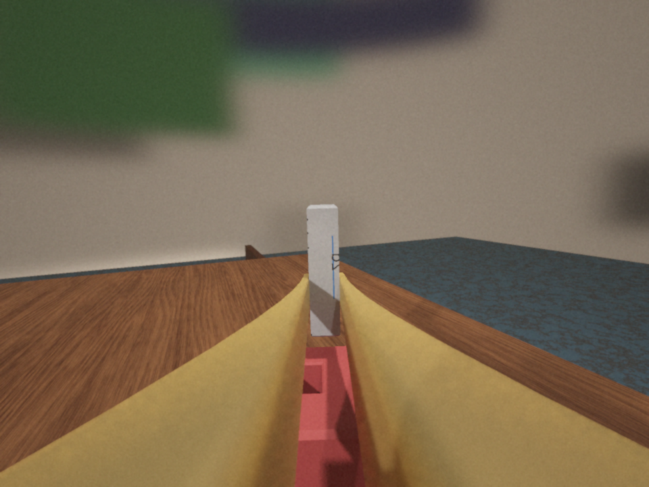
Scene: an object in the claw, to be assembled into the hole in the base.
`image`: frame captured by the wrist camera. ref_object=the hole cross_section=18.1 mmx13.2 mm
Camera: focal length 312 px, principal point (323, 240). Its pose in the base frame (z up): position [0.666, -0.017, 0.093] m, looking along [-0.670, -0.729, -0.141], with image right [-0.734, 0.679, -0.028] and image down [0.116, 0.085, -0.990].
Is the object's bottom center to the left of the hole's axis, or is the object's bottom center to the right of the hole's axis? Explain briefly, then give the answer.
Bottom at (325, 328), hole at (303, 376)
Gap along the axis ≈ 9.6 mm
Pushed straight in, it lands at (326, 350)
Its miss has a component of 23.3 px to the right
Scale that way ≈ 2.59 px/mm
Offset = 23.3 / 2.59 = 9.0 mm
=> right

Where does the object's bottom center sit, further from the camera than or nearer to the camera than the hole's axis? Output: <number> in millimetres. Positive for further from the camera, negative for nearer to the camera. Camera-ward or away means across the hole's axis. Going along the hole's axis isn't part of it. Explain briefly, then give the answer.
Bottom at (325, 328), hole at (303, 376)
Gap along the axis ≈ 9.6 mm
Pushed straight in, it lands at (326, 350)
Its miss has a component of 25.0 px further from the camera
Scale that way ≈ 1.36 px/mm
Offset = 25.0 / 1.36 = 18.4 mm
=> 18.4

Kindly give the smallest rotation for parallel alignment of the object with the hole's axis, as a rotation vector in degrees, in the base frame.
[0, 0, 0]

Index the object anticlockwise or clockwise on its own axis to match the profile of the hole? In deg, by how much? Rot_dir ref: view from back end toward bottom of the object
anticlockwise, 1°

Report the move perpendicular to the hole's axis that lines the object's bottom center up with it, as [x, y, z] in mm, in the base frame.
[18.7, 8.1, 0.0]

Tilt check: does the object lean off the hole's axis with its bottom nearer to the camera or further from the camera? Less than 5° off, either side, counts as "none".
none

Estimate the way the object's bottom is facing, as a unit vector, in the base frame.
[0.00, 0.00, -1.00]

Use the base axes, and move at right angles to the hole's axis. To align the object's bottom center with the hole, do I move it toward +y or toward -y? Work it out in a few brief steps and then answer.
Move to the right ≈ -9.0 mm, along [-0.76, 0.65, 0.00]
Move further from the camera ≈ -18.3 mm, along [-0.65, -0.76, 0.00]
y: -9.0 × 0.65 + -18.3 × -0.76 = 8.1 mm
=> +y

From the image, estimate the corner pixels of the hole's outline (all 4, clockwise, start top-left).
(287, 364), (321, 362), (322, 391), (282, 393)

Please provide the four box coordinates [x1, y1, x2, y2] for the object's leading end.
[313, 321, 338, 336]

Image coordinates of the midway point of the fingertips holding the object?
(324, 280)

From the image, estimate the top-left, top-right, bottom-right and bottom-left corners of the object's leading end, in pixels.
(314, 322), (336, 321), (338, 336), (313, 336)

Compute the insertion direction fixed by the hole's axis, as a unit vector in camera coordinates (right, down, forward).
[0.03, 0.99, 0.14]

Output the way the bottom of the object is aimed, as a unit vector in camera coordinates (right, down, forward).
[0.03, 0.99, 0.14]

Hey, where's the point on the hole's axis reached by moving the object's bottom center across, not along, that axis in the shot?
(302, 351)
